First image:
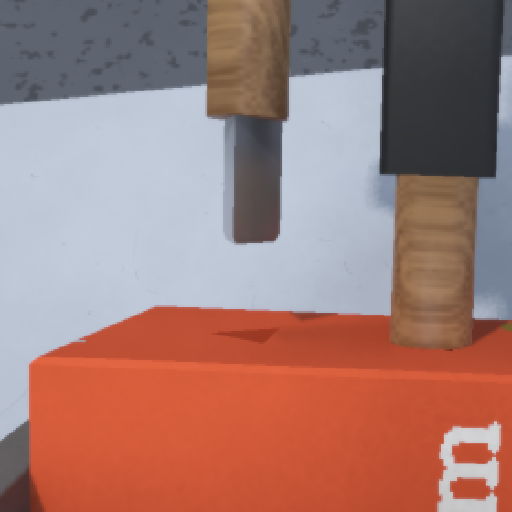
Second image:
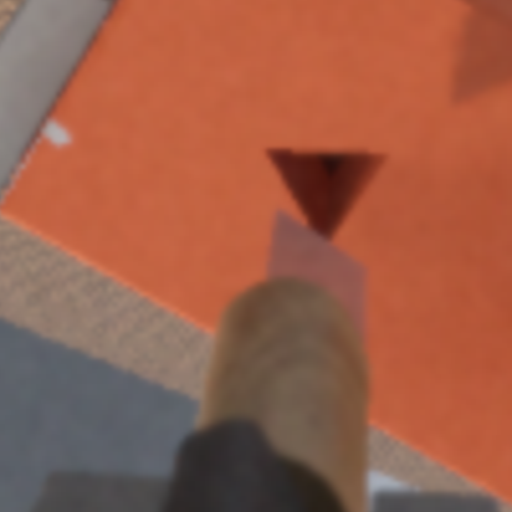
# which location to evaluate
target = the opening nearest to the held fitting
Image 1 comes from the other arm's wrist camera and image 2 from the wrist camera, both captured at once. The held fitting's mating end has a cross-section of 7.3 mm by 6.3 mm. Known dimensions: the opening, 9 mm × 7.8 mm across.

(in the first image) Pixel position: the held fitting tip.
(245, 242)
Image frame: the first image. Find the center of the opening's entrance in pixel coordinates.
(251, 334)
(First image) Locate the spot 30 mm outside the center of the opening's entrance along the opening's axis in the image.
(255, 90)
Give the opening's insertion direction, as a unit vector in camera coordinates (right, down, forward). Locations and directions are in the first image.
[-0.04, 1.00, 0.08]
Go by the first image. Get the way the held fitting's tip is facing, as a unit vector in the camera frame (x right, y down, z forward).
[-0.04, 1.00, 0.08]
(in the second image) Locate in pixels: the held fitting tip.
(303, 255)
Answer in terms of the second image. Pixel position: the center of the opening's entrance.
(326, 185)
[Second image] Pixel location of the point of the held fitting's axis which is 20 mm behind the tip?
(288, 397)
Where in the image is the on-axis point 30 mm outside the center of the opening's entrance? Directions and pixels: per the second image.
(309, 377)
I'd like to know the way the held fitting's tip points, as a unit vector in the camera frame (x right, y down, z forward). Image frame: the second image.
[0.05, -0.31, 0.95]
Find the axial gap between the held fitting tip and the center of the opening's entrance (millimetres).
12
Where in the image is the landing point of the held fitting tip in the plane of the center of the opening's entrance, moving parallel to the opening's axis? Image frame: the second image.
(310, 190)
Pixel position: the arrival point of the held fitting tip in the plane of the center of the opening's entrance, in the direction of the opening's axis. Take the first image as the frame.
(243, 335)
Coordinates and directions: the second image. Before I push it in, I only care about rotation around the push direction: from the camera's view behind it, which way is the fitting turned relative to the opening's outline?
Clockwise
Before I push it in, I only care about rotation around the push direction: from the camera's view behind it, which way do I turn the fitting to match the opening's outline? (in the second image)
Counterclockwise
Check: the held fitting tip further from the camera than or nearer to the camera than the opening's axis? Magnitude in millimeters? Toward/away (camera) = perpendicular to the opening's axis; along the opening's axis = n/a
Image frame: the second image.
1 mm further
